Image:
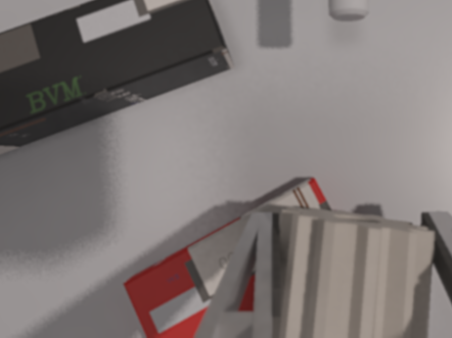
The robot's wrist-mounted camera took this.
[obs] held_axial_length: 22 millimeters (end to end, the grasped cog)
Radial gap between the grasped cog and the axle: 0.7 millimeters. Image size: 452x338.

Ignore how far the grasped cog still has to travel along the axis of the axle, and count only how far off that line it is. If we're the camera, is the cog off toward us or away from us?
away from us
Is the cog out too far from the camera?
Yes
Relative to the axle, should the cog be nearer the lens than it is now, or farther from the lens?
Nearer
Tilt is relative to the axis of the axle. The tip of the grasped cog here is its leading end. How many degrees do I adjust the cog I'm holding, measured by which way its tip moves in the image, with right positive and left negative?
-7.4°
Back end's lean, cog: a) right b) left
b
